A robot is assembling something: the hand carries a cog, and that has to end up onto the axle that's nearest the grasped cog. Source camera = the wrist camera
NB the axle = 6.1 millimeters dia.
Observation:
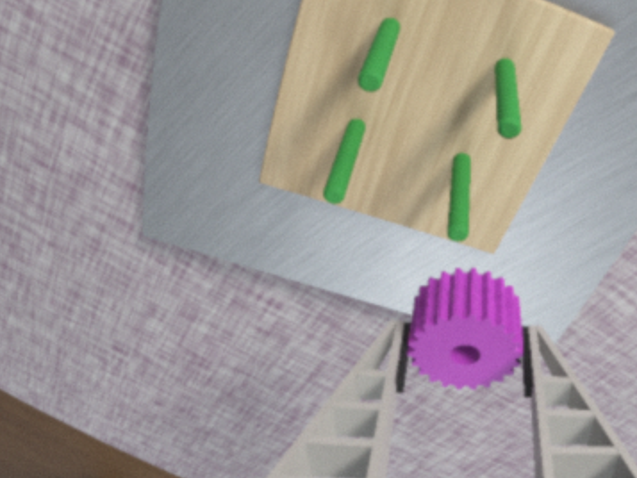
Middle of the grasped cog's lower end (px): [467, 307]
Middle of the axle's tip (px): [457, 235]
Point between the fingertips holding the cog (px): [466, 330]
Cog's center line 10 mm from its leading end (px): [465, 338]
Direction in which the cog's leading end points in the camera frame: [0.04, -0.69, 0.72]
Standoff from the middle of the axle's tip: 27 mm
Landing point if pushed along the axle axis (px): [469, 238]
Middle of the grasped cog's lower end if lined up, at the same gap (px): [453, 304]
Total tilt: 0°
